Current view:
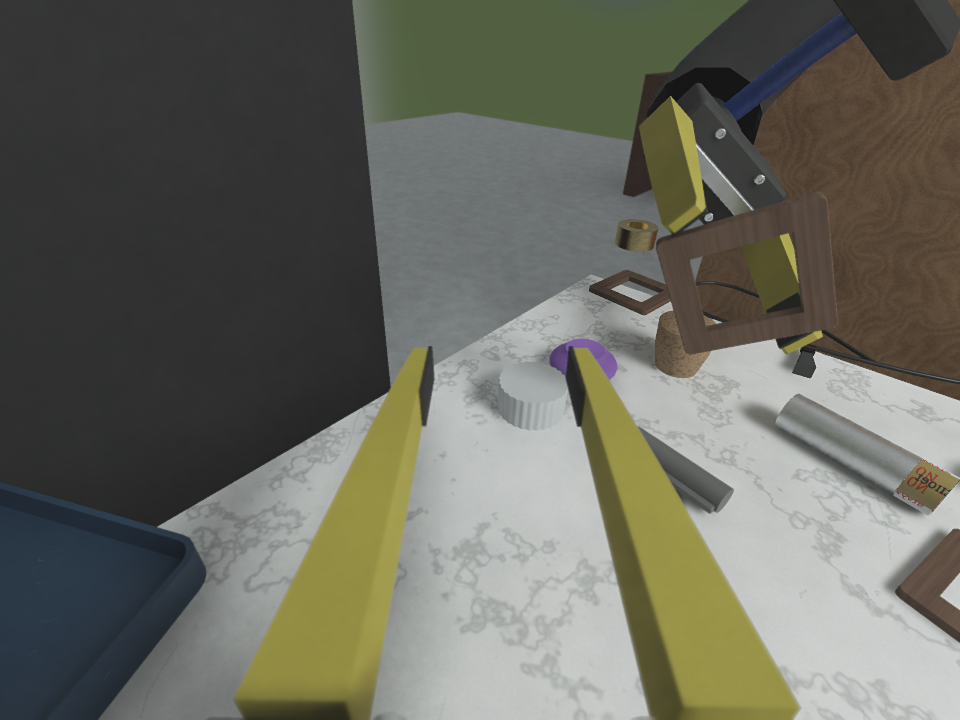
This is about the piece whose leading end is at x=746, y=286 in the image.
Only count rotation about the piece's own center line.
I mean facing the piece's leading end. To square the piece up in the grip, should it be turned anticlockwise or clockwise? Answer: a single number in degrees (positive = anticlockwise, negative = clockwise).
24.5
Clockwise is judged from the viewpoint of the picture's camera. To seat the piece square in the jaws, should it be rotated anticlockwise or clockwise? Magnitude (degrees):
24.5° anticlockwise
